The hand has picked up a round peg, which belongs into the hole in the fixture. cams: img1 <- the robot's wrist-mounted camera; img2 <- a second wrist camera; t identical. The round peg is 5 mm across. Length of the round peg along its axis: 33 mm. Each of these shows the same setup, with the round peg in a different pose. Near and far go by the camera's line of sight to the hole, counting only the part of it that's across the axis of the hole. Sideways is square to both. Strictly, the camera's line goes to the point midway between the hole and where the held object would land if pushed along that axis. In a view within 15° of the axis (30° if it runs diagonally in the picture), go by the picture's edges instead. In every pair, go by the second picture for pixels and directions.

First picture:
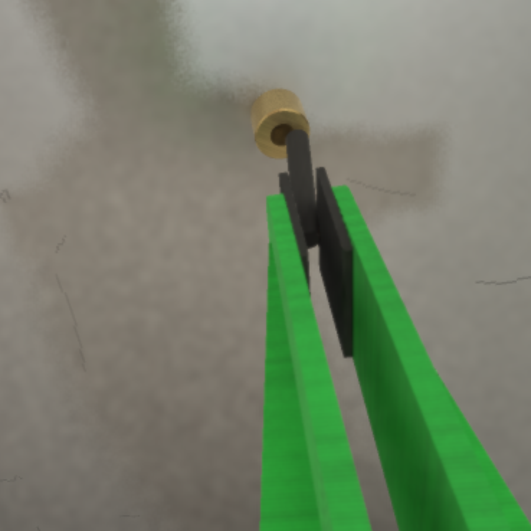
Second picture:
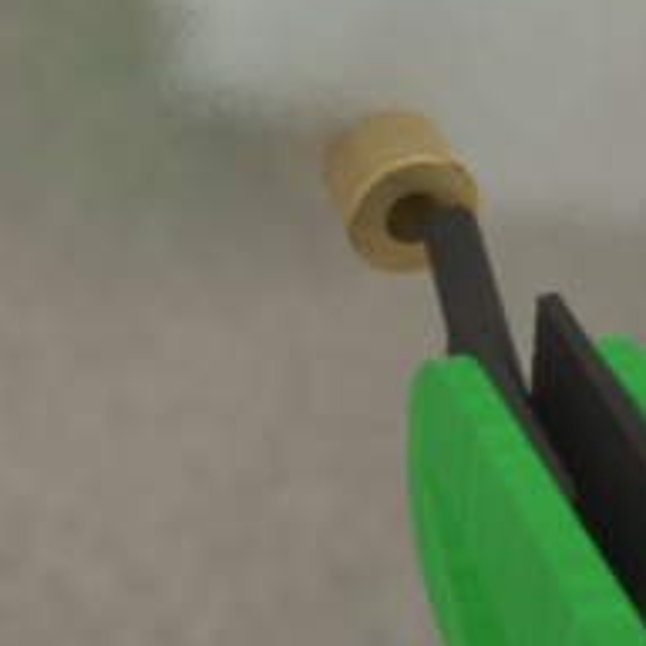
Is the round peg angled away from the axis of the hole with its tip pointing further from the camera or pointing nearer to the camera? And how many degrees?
Nearer, 7°

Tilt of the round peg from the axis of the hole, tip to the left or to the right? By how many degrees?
Right, 9°

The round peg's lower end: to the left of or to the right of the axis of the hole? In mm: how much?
Right, 2.3 mm

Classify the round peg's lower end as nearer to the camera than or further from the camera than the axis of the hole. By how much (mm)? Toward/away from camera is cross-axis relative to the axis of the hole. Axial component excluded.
Further, 2.2 mm

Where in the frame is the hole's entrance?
[413, 218]

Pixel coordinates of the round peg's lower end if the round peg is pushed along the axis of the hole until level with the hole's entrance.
[447, 222]

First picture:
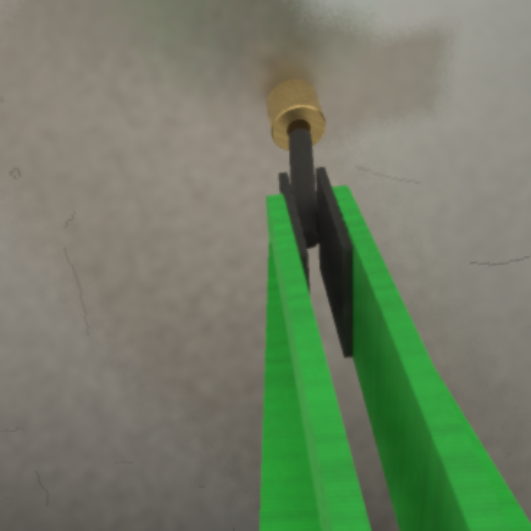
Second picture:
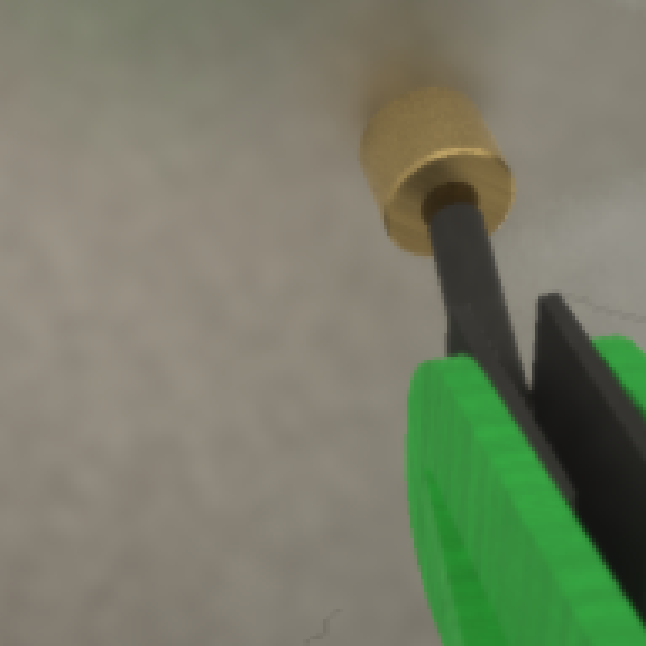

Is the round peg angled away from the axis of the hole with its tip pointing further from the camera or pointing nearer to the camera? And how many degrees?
Nearer, 1°

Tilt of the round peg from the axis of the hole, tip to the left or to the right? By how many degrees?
Right, 6°

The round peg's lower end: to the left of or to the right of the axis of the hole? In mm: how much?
Left, 0.2 mm

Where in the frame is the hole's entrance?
[449, 206]

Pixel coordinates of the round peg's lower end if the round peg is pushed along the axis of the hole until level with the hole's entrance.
[447, 206]
